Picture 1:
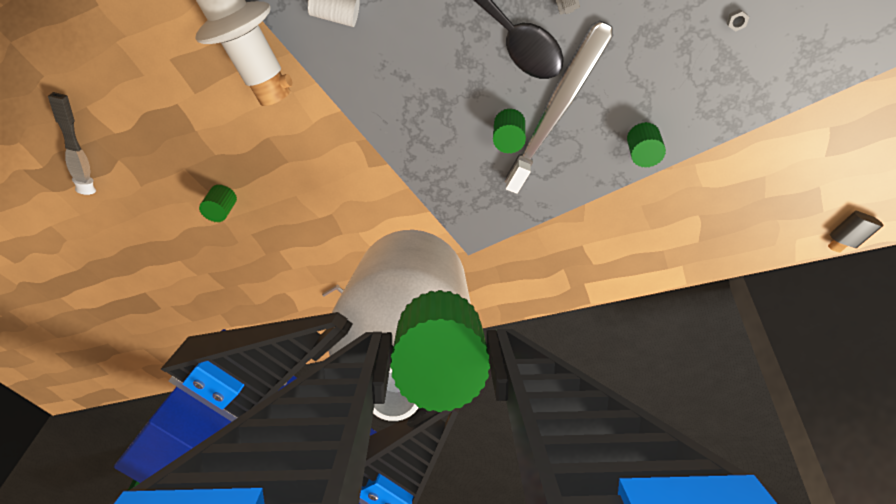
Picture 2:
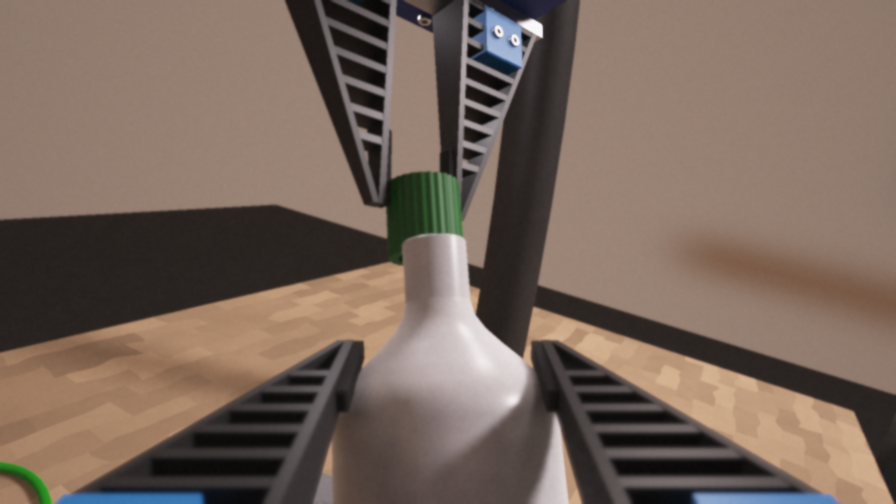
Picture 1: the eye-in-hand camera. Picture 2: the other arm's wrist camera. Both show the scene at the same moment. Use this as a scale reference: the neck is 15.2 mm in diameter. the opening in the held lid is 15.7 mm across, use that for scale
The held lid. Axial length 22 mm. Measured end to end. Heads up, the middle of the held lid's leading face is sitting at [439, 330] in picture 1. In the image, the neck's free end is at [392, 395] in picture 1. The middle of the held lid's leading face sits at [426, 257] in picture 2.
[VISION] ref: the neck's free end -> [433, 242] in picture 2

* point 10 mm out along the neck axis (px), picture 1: [389, 414]
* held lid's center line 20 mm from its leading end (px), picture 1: [440, 363]
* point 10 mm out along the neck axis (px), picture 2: [431, 203]
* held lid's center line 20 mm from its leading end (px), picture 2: [422, 191]
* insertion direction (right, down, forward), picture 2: [0.07, 0.96, -0.26]
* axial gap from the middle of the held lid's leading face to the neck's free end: 2.0 mm
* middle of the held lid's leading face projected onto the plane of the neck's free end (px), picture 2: [426, 264]
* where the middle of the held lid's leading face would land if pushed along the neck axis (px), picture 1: [439, 327]

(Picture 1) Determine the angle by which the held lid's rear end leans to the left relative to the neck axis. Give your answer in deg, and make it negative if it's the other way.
0

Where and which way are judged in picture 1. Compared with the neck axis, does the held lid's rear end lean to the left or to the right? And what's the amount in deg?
0°

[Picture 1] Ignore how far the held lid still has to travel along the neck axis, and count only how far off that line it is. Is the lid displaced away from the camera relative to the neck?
No

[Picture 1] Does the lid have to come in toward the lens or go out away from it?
out

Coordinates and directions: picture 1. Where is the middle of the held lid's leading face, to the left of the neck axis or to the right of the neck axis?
right
